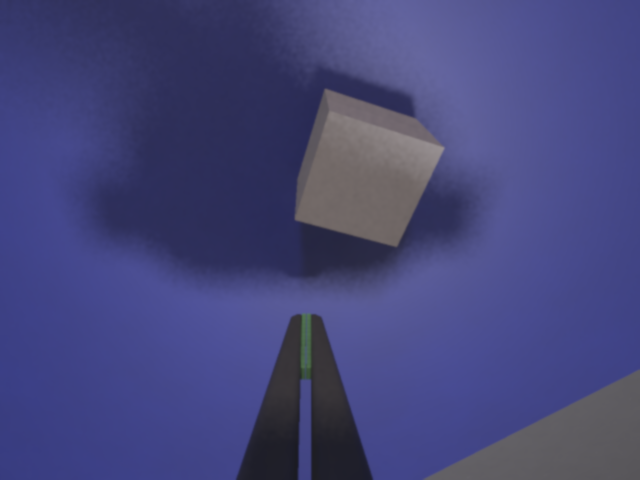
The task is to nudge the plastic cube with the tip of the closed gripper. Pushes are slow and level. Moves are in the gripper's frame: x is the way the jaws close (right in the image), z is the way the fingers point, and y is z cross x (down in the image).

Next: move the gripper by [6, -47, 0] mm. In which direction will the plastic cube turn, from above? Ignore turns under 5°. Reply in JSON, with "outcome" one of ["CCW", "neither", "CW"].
{"outcome": "CW"}
